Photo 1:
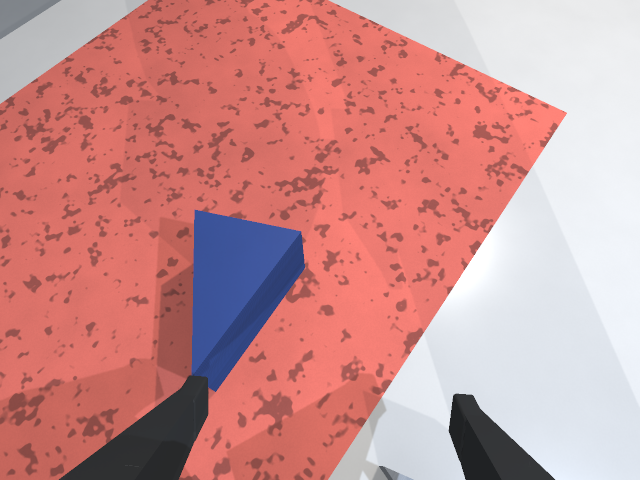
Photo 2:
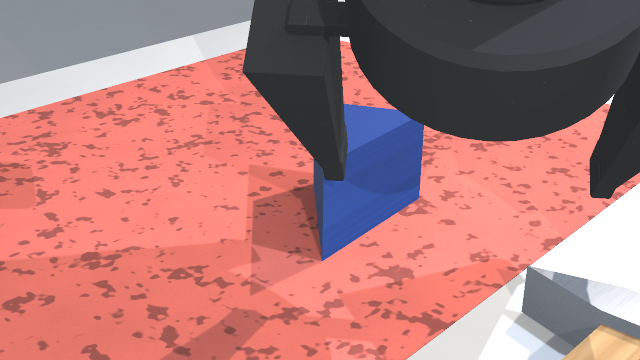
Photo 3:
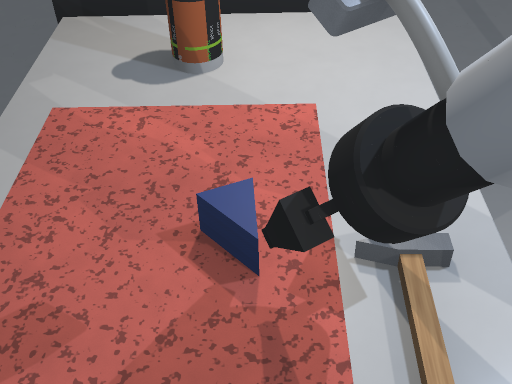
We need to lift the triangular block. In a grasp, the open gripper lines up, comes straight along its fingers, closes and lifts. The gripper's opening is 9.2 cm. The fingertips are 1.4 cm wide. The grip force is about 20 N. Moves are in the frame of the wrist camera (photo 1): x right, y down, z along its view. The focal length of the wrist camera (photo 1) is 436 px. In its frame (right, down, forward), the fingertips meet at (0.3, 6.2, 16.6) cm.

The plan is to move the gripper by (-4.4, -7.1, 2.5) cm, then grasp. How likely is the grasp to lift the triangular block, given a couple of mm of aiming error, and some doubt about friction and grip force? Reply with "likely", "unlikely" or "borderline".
unlikely
